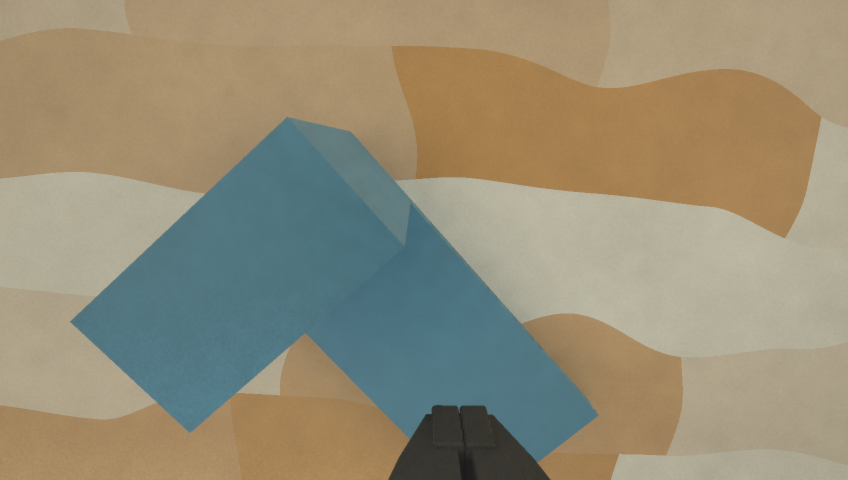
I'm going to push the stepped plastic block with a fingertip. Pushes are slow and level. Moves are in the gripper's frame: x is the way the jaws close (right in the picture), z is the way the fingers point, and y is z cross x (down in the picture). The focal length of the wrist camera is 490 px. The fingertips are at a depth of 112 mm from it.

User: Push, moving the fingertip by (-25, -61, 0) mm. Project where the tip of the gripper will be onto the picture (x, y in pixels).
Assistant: (343, 172)

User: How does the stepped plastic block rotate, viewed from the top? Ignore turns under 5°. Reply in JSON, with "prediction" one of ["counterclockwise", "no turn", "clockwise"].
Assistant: {"prediction": "counterclockwise"}
